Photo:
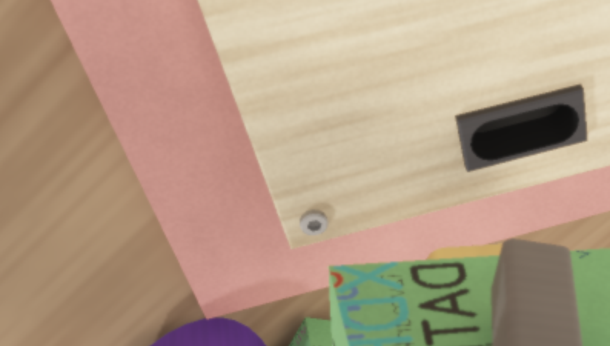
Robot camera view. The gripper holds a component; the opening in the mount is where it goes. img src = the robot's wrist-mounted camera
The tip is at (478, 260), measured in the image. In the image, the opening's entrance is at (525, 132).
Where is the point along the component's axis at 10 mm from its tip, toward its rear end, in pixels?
(490, 300)
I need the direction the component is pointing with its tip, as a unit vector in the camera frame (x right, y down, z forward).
[-0.23, -0.64, 0.74]
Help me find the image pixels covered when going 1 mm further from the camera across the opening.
4.5
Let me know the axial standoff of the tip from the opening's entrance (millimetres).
28.7 mm
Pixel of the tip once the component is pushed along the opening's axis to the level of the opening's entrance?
(439, 153)
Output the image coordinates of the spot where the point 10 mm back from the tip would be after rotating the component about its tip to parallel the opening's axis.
(494, 303)
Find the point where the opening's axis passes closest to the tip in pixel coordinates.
(574, 235)
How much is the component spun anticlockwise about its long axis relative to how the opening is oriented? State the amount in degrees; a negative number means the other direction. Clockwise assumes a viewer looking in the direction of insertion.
-12
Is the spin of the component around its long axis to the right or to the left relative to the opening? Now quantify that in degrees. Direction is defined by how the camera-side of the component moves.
right, 12 deg
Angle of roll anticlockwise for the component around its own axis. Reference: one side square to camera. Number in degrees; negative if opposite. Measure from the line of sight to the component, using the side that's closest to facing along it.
-16
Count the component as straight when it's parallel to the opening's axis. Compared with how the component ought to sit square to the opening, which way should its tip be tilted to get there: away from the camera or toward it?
Toward it
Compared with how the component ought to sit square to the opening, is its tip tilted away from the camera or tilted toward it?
Away from the camera
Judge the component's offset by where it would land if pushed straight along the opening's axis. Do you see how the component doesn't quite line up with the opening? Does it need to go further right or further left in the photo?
It needs to go further right.
